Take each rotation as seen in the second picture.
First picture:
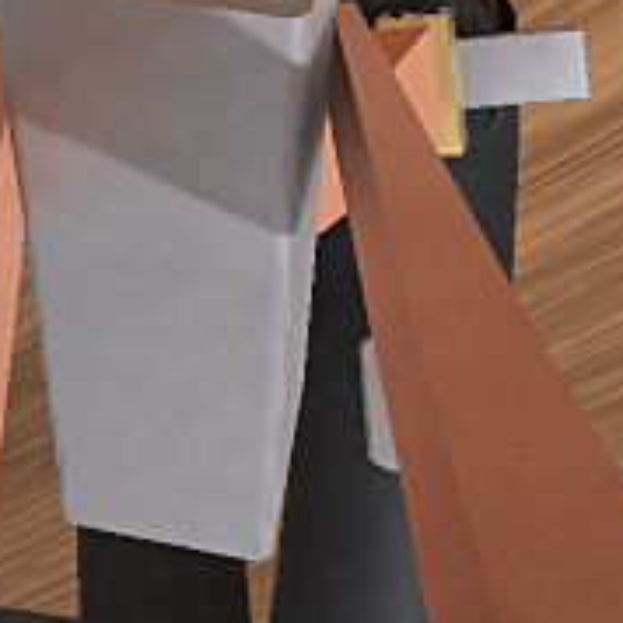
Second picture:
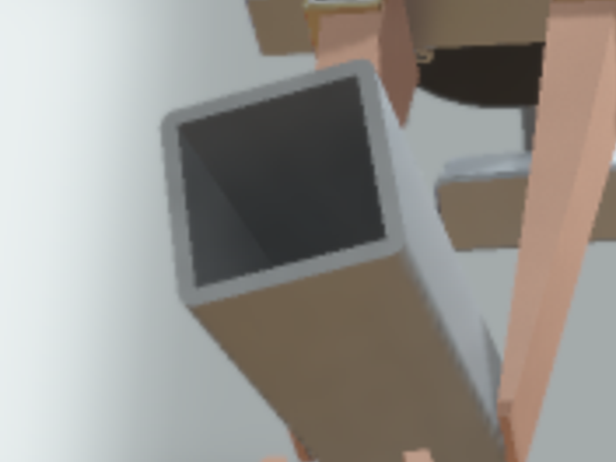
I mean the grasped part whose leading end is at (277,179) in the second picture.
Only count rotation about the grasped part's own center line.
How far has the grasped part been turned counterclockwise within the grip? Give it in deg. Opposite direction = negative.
+14.6
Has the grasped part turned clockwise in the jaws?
No
